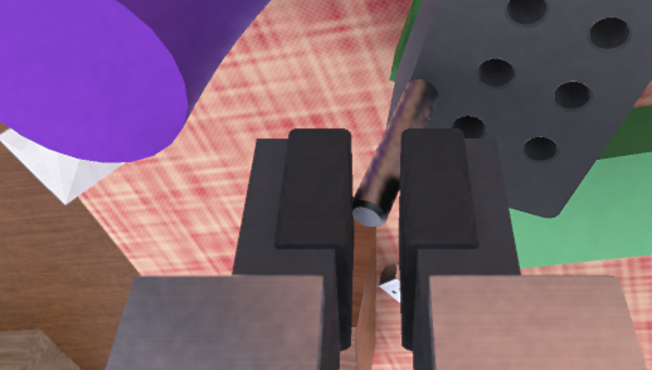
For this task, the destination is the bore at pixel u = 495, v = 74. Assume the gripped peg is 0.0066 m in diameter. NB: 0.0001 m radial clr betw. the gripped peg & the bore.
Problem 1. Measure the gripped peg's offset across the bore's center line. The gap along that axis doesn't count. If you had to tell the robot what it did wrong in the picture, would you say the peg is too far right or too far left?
I'd say it's too far left.
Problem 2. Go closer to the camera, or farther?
Closer.
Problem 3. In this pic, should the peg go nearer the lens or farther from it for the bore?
Nearer
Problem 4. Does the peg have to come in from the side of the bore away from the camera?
Yes
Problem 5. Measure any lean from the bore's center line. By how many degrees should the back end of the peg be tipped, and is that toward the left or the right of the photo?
11.2°, toward the right.
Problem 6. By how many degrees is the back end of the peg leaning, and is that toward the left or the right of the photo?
11.2°, toward the left.
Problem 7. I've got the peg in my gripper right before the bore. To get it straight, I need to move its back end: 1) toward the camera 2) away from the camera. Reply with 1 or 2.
1
